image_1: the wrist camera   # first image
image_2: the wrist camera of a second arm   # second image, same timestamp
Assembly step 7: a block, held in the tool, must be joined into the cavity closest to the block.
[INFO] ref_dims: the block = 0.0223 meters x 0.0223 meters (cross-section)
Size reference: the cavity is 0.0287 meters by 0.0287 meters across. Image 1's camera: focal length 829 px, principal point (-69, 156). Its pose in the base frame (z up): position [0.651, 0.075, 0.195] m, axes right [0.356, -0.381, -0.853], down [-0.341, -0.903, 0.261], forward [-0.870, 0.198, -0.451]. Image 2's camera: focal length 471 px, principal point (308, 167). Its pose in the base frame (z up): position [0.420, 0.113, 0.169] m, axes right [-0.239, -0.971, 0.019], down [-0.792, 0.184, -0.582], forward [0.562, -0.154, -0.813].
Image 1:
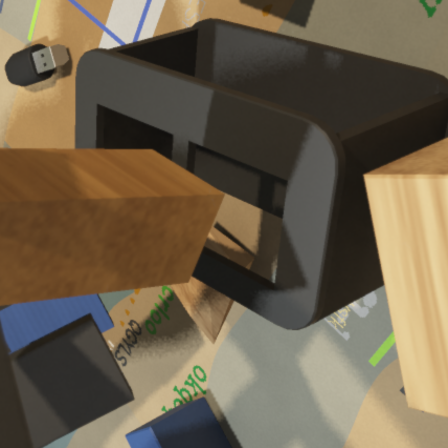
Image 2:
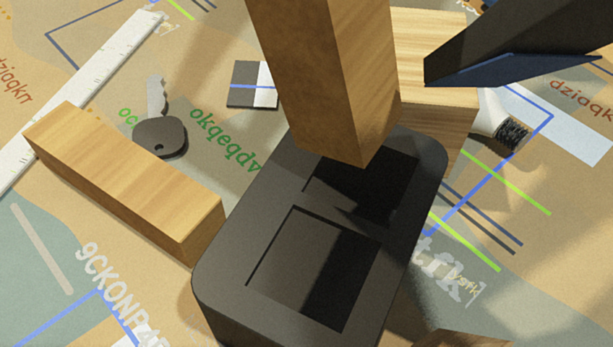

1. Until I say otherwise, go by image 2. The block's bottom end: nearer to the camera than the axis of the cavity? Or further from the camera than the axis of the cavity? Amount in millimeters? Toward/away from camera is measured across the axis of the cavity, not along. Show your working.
Image 2: tip at (349, 132), cavity at (361, 174)
Image 1: tip at (171, 214), cavity at (229, 213)
Let g be the gap along the axis, d the offset away from image 2's camera, and s the offset to the right in image 2
s ≈ -5.7 mm
In image 2 it looks 11.3 mm out along the axis: 0.58 g + 0.81 d + 0.03 s = 11.3
In image 1 it looks 11.6 mm out along the axis: 0.72 g - 0.63 d + 0.29 s = 11.6
Solving: g = 18.9 mm, d = 0.6 mm
So: 0.6 mm further
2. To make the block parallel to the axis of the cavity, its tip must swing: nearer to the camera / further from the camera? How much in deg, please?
5 degrees further
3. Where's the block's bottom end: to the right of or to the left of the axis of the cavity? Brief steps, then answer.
Tip at (349, 132), cavity at (361, 174)
Gap along the axis ≈ 18.9 mm
Pushed straight in, it lands at (344, 170)
Its miss has a component of 18.0 px to the left
Scale that way ≈ 3.17 px/mm
Offset = 18.0 / 3.17 = 5.7 mm
So: left
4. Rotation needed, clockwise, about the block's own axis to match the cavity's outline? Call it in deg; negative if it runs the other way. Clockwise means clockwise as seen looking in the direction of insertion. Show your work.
Across its tip, its midline runs from (319, 123) to (382, 141)
Matched to the cavity, that would run from (317, 126) to (384, 138)
So it's rolled about 7° clockwise
So: -7
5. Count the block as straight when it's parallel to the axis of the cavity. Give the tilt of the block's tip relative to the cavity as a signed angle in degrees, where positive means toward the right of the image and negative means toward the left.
+16°
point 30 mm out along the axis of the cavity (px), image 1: (138, 252)
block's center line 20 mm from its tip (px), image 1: (109, 217)
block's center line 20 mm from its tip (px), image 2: (336, 75)
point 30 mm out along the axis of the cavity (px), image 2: (374, 110)
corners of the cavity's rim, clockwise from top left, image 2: (339, 128), (419, 159), (388, 229), (300, 191)
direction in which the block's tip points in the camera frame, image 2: [0.23, 0.67, 0.71]
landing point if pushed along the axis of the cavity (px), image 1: (228, 191)
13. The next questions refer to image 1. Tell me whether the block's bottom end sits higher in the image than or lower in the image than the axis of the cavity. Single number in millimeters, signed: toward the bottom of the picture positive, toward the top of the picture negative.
-5.0
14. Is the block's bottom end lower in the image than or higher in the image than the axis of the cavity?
higher
